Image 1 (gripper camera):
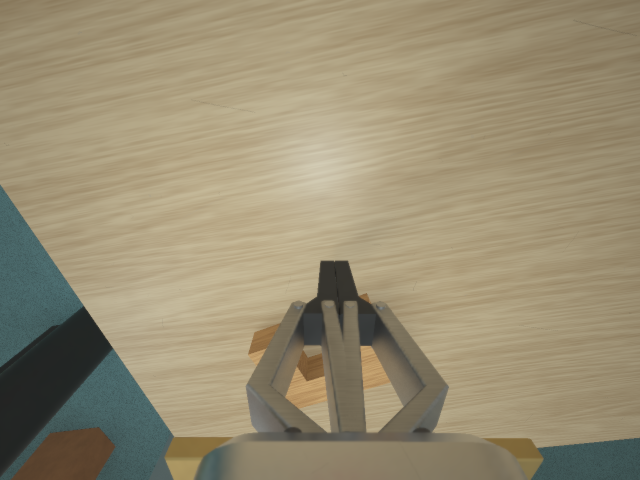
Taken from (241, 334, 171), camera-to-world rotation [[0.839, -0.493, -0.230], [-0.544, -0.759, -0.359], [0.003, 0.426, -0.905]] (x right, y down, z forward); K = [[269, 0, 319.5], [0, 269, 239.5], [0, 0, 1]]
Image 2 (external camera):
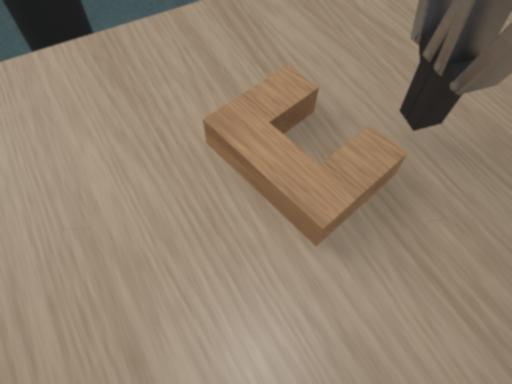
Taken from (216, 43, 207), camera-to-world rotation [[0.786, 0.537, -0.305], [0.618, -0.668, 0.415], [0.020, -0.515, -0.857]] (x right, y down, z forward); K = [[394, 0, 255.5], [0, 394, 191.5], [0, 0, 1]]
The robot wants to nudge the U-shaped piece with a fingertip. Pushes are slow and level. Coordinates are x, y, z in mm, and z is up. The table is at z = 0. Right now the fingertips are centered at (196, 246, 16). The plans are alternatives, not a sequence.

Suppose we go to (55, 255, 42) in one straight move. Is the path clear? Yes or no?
Yes

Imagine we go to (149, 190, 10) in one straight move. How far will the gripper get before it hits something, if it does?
About 26 mm

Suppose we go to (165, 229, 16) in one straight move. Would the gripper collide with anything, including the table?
No.

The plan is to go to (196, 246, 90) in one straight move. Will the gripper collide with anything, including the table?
No.

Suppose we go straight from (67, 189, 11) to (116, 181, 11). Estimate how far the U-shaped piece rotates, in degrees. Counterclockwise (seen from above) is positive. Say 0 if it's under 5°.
0
